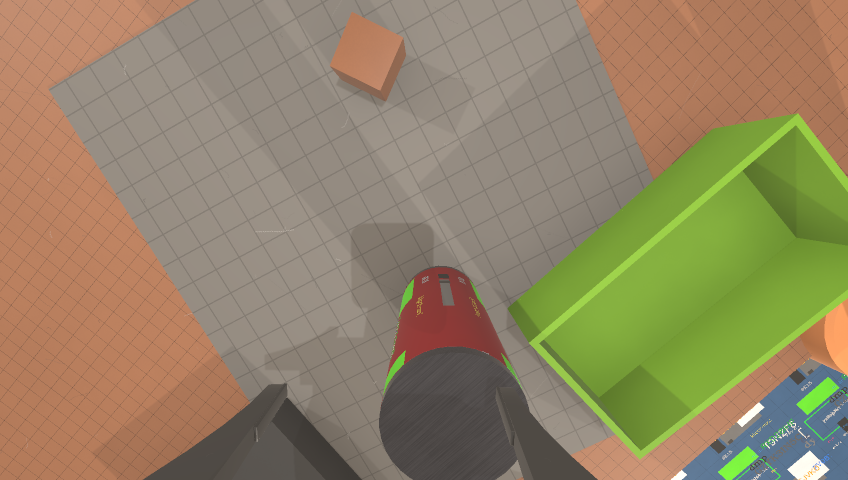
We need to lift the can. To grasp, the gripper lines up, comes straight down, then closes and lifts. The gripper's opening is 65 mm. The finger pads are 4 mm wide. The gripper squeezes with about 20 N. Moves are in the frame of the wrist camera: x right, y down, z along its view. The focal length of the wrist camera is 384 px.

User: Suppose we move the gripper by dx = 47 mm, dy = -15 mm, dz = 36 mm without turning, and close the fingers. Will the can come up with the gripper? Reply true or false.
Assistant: false

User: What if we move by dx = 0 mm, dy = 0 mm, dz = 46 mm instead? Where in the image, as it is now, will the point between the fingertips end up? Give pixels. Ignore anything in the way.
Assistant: (400, 348)

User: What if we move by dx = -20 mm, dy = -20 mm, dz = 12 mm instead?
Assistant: (336, 318)

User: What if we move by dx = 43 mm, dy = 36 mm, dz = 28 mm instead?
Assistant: (508, 457)

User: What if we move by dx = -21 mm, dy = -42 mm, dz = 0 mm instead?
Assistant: (325, 255)
